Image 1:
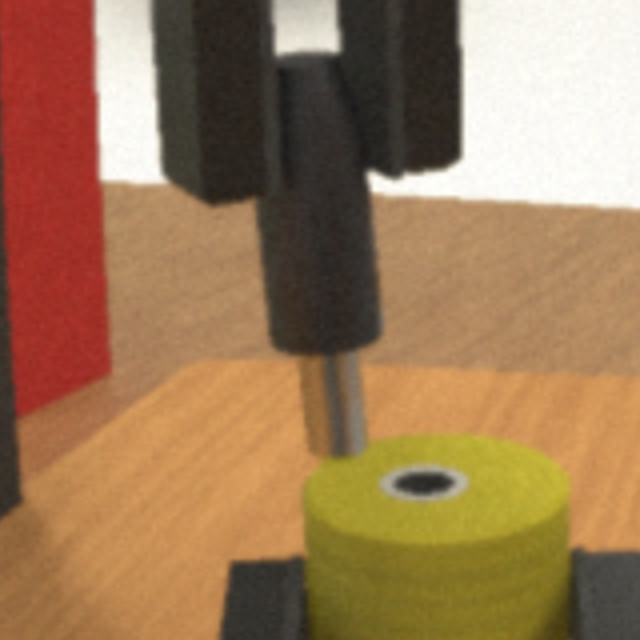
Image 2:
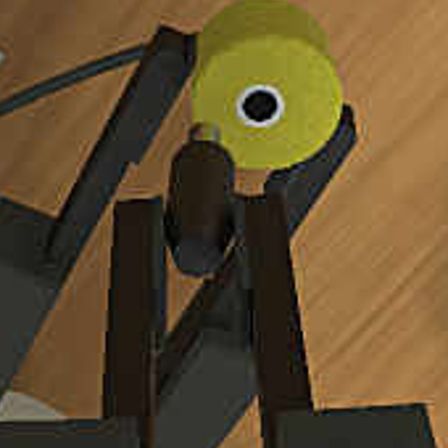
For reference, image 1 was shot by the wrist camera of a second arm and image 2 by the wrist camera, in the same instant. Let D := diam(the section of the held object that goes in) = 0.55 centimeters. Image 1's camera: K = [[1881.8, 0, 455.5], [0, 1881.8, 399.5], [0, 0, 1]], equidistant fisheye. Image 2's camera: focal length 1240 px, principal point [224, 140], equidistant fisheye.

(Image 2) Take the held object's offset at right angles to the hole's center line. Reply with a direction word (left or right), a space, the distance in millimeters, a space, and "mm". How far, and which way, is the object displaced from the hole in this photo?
left 9.3 mm
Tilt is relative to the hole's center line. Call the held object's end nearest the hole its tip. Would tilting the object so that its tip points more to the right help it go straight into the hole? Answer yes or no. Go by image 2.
no
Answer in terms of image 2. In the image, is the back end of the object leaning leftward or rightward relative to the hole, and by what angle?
Leftward, 3.3°
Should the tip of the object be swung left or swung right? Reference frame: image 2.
It should be swung left.
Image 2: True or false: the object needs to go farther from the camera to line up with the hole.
False
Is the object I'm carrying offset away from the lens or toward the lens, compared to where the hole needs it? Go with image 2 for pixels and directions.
It's offset away from the lens.
